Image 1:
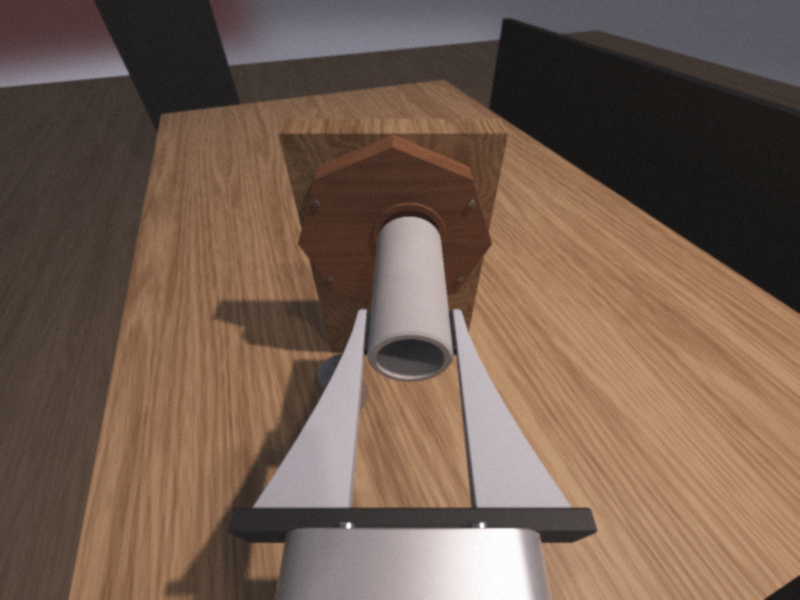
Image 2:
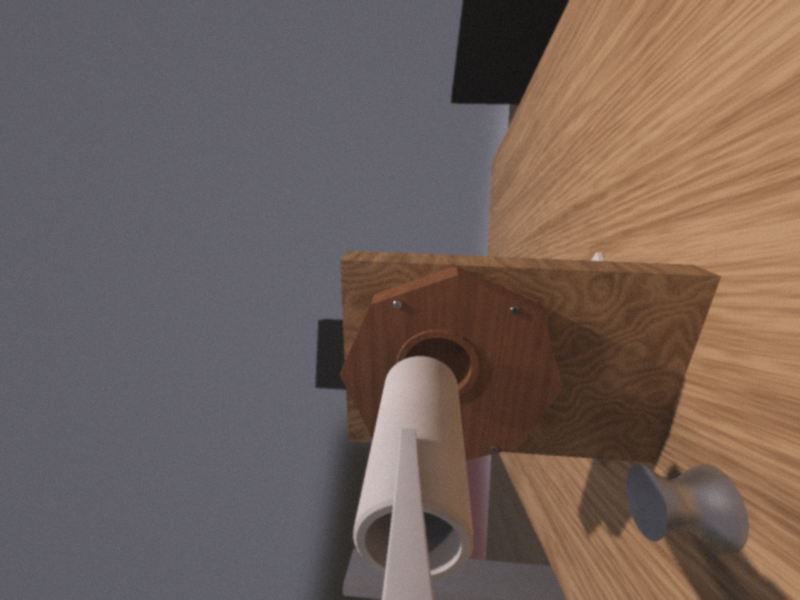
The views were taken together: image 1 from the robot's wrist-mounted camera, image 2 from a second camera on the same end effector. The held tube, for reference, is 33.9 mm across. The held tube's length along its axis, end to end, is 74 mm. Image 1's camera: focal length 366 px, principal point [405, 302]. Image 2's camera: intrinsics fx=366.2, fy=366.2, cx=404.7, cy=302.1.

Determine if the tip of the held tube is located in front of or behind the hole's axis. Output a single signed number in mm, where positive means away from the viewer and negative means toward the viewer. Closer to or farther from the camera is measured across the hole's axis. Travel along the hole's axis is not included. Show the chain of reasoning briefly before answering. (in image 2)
Image 2: tip at [421, 388], hole at [437, 367]
Image 1: tip at [408, 244], hole at [409, 236]
Let g be the gap along the axis, d the offset away from image 2's camera, and s the offset to the right in image 2
s ≈ -7.7 mm
In image 2 it looks 9.2 mm out along the axis: 0.53 g + 0.85 d + 0.03 s = 9.2
In image 1 it looks -0.2 mm across the axis (right is positive): -1.0 d + 0.01 s = -0.2
Solving: g = 17.6 mm, d = 0.1 mm
Answer: 0.1

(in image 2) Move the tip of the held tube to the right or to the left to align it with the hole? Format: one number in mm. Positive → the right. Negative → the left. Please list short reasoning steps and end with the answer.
Tip at [421, 388], hole at [437, 367]
Gap along the axis ≈ 17.7 mm
Pushed straight in, it lands at [422, 367]
Its miss has a component of 15.2 px to the left
Scale that way ≈ 1.97 px/mm
Offset = 15.2 / 1.97 = 7.7 mm
Answer: 7.7
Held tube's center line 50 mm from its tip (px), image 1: [409, 314]
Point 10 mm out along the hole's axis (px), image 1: [409, 246]
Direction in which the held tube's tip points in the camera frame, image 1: [0.00, -0.72, 0.69]
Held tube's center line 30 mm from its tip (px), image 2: [418, 433]
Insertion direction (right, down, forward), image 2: [0.07, -0.37, 0.92]
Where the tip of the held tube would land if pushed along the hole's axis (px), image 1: [408, 224]
